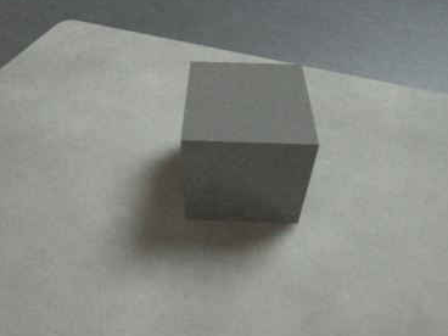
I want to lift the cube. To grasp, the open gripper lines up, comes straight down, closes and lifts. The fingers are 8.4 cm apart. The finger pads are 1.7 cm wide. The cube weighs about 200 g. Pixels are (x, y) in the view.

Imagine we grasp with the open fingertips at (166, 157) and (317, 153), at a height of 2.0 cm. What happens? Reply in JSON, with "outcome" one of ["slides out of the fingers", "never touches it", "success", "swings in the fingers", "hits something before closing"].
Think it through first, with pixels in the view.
Way in: clear.
The fingers overlap it by 4.0 cm from their tips.
Width at the pads: 6.1 cm
Once gripped, the pads press on it about 5° from head-on.
Weight: about 200 g
Center of mass: (243, 141), 0.2 cm horizontally from the middle of where it's gripped
The pads can hold that.
Answer: {"outcome": "success"}
